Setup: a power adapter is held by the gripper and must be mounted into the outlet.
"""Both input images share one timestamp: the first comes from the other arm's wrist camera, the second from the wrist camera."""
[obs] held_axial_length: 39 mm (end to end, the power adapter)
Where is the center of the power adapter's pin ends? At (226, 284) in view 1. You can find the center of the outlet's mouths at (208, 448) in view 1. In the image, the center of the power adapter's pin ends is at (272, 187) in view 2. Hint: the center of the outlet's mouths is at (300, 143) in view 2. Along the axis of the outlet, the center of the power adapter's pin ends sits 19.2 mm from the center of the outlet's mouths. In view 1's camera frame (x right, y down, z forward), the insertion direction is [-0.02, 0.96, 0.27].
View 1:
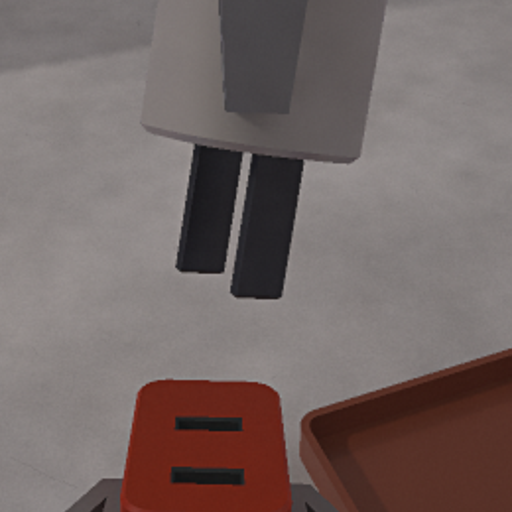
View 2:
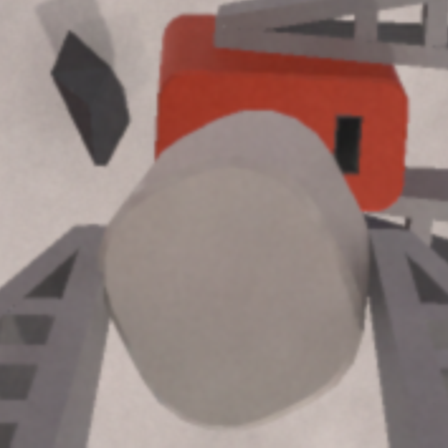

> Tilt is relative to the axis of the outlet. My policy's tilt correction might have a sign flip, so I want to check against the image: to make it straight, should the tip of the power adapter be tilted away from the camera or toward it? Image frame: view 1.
The tip should be tilted away from the camera.
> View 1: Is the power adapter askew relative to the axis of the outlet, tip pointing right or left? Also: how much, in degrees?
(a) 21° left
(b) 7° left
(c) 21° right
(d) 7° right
b
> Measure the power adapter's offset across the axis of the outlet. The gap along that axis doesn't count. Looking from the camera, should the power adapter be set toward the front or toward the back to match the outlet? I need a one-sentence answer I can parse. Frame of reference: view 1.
It should be set toward the front.
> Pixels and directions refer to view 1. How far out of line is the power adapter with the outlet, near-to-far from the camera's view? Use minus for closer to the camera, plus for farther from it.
+5 mm
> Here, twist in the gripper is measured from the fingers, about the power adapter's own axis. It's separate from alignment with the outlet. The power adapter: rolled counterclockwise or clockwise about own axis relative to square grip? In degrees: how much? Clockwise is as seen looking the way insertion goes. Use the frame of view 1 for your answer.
counterclockwise, 29°
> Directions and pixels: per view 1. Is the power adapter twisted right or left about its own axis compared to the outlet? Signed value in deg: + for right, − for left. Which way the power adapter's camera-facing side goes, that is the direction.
31
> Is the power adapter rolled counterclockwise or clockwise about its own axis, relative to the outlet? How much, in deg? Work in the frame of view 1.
counterclockwise, 31°
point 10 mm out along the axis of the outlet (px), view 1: (210, 372)
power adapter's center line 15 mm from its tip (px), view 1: (246, 161)
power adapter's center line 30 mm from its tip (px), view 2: (240, 266)
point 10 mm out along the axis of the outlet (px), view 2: (306, 172)
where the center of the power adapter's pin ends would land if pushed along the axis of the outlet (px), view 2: (264, 130)
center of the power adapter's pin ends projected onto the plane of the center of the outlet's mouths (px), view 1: (222, 429)
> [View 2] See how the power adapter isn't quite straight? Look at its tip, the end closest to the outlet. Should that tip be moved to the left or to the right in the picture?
Left
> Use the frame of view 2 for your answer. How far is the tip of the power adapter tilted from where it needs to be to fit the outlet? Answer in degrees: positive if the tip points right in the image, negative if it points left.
+8°
